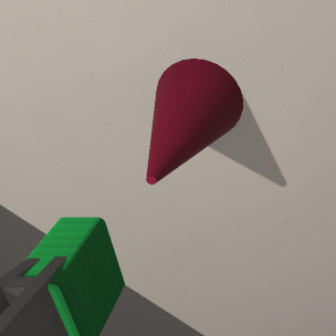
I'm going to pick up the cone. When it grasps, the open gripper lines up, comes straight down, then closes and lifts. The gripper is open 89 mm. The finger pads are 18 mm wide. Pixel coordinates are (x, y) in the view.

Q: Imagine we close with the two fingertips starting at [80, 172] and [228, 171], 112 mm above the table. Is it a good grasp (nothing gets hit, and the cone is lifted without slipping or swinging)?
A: Yes
